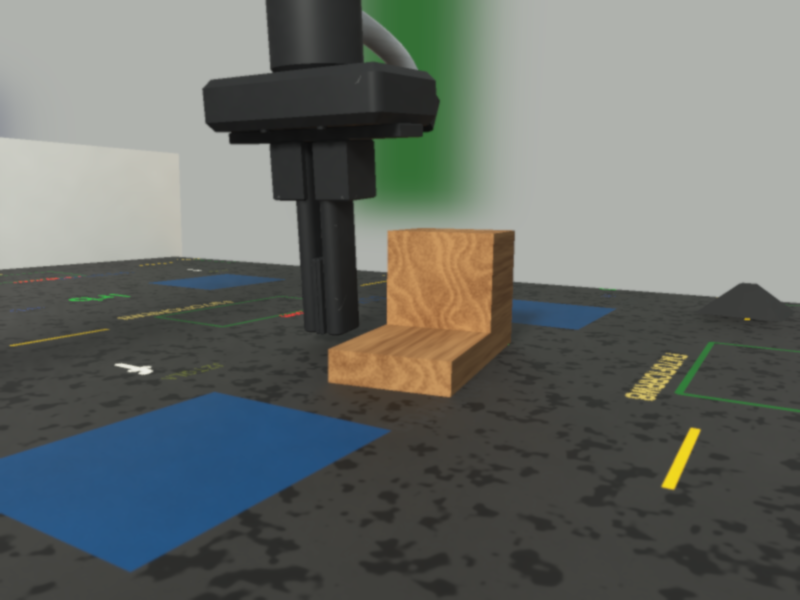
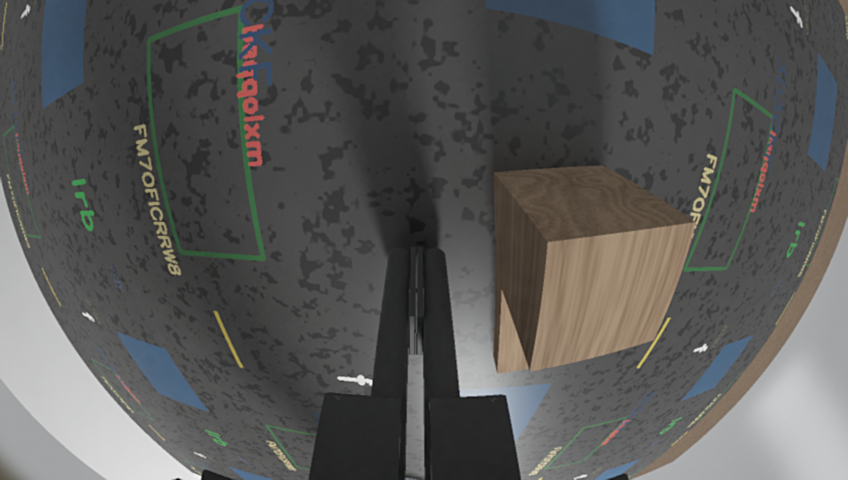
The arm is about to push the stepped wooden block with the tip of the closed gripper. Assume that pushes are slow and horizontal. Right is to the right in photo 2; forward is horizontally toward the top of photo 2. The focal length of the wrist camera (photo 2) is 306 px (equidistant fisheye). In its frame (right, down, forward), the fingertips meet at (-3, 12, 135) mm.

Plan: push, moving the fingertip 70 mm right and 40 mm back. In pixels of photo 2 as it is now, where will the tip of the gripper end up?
(545, 326)

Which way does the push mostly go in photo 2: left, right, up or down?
right

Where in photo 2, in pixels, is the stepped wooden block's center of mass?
(568, 273)

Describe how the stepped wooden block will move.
It slides, and turns counterclockwise by about 35° (seen from above).
